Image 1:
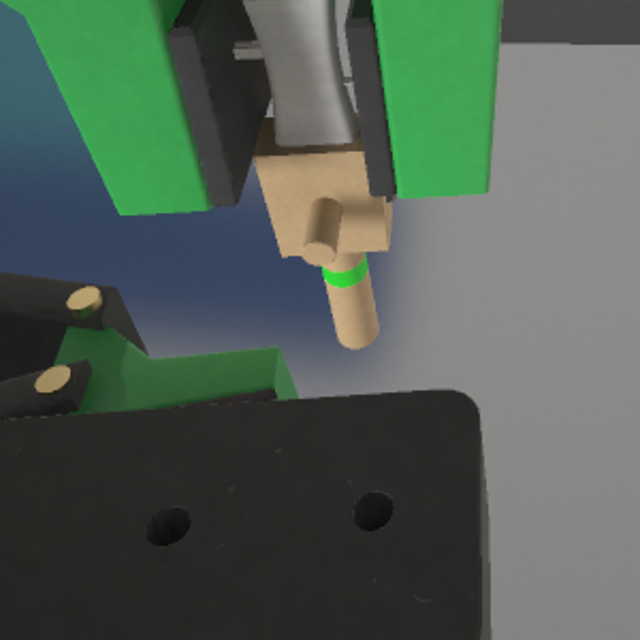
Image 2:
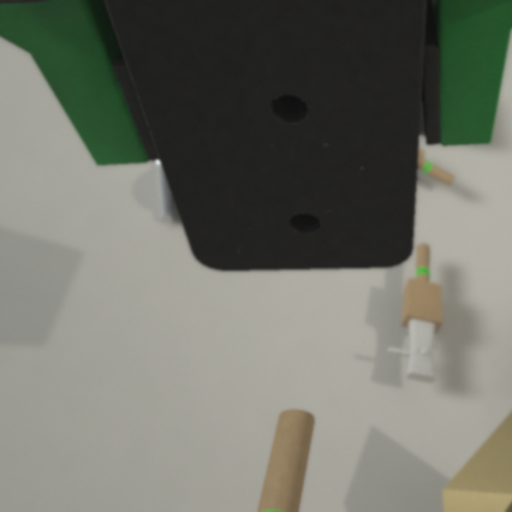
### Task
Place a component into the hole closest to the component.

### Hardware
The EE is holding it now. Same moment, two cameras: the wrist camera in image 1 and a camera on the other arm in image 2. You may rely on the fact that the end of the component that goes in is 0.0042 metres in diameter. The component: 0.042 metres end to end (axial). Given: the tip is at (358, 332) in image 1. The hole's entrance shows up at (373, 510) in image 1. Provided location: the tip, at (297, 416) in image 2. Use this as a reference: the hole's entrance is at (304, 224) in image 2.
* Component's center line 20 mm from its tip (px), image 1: (329, 192)
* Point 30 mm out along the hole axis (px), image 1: (337, 327)
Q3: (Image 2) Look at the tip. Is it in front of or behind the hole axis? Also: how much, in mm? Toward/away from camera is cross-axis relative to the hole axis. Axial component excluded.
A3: 1.0 mm behind
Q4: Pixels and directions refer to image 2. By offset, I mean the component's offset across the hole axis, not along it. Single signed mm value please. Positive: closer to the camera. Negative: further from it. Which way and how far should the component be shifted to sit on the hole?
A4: 1.0
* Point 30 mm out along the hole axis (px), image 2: (270, 445)
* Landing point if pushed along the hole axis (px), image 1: (386, 491)
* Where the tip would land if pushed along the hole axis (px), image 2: (320, 229)
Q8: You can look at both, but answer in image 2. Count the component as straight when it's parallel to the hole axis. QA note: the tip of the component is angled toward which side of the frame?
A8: Right
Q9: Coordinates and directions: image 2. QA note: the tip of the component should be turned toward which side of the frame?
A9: Left
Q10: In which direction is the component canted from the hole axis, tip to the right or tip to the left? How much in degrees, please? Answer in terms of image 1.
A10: 1° right
